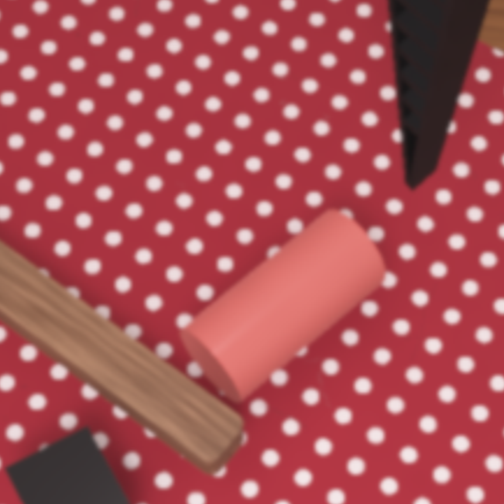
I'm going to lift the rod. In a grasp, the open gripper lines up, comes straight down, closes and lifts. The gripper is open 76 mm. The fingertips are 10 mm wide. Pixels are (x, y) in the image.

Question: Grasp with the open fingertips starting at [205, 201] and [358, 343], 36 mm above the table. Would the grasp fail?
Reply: Yes.
